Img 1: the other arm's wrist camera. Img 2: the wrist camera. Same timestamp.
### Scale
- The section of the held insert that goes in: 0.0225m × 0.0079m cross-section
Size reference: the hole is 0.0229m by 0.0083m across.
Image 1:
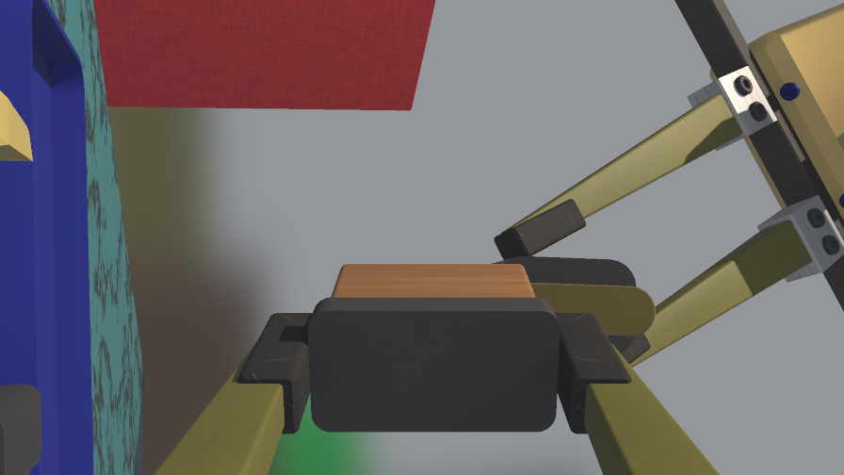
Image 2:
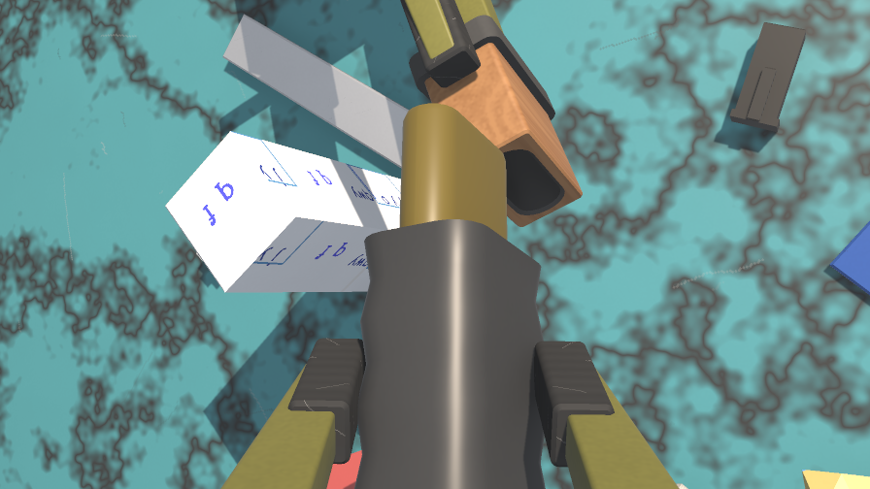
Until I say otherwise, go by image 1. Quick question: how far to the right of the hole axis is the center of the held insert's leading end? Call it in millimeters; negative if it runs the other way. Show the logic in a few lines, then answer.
Tip at [586, 309], hole at [432, 304]
Gap along the axis ≈ 2.1 mm
Pushed straight in, it lands at [589, 314]
Its miss has a component of 148.2 px right
Scale that way ≈ 6.47 px/mm
Offset = 148.2 / 6.47 = 22.9 mm
=> 22.9
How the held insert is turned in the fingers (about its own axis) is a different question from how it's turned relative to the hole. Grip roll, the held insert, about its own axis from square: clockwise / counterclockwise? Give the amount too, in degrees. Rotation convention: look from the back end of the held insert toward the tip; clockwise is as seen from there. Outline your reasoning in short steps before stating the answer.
Across its tip, its midline runs from [586, 333] to [587, 285]
Square in the fingers, that would run from [598, 331] to [575, 288]
So it's rolled about 29° counterclockwise
=> 29 degrees counterclockwise
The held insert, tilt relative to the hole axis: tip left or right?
Right
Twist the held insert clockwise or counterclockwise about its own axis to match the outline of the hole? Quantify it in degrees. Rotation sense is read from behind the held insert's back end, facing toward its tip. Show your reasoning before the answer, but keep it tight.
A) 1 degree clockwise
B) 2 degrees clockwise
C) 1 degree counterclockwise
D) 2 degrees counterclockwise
Across its tip, its midline runs from [586, 333] to [587, 285]
Matched to the hole, that would run from [587, 333] to [586, 285]
So it's rolled about 2° counterclockwise
=> B
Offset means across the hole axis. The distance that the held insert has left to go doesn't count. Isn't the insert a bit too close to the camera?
No
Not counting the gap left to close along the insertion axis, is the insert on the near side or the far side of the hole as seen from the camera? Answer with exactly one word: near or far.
far
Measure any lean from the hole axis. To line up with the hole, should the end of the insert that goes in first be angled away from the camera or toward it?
away
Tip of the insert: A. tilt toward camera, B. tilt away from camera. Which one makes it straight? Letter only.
B
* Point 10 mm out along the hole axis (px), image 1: [432, 283]
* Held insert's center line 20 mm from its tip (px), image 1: [563, 305]
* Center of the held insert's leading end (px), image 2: [457, 137]
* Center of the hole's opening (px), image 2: [524, 184]
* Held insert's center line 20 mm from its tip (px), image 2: [456, 269]
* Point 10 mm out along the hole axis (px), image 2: [544, 233]
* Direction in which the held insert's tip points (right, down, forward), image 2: [0.01, -0.94, 0.35]
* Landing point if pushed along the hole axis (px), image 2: [453, 126]
